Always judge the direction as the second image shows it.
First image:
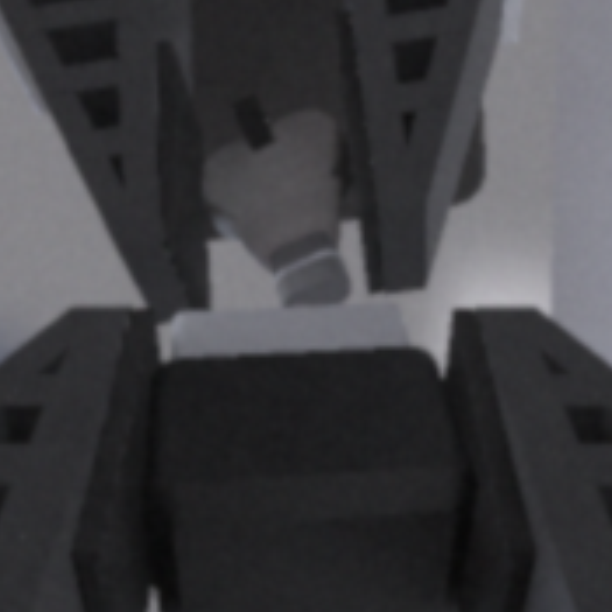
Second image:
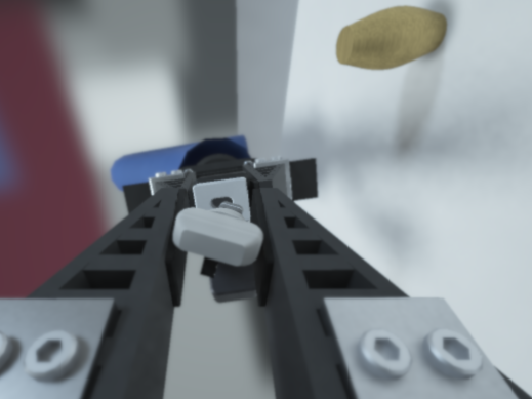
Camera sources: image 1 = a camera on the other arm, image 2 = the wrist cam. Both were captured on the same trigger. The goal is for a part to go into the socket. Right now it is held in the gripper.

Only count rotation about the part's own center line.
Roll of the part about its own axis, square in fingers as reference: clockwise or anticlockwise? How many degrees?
clockwise, 13.8°

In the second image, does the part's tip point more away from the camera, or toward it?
away

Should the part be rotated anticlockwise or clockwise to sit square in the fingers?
anticlockwise
